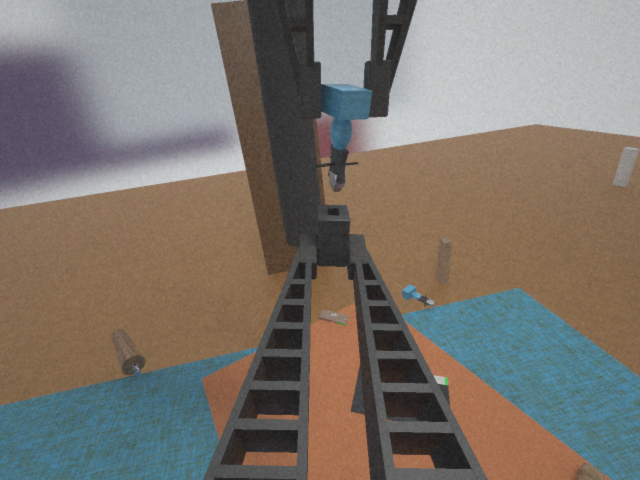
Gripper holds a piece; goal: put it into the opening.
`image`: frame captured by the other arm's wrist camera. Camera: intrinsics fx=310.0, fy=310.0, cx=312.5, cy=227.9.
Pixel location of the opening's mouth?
(333, 211)

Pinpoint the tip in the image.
(335, 190)

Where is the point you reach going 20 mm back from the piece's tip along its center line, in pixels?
(339, 144)

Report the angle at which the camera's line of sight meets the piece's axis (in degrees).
66

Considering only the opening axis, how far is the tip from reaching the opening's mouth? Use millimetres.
11 mm

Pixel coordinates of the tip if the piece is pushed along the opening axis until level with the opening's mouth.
(334, 214)

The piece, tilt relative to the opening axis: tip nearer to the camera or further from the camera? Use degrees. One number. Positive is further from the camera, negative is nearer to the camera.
5

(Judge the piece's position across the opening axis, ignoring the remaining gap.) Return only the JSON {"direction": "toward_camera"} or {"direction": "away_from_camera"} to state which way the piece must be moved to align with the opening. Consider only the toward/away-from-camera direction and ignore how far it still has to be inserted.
{"direction": "away_from_camera"}

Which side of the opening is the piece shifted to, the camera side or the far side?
The camera side, 3 mm.

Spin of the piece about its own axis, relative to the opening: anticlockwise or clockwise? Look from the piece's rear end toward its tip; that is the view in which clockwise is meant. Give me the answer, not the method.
Anticlockwise

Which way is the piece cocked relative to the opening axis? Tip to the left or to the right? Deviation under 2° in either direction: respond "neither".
Left

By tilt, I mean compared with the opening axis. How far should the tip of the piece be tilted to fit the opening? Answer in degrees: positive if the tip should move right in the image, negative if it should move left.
+3°
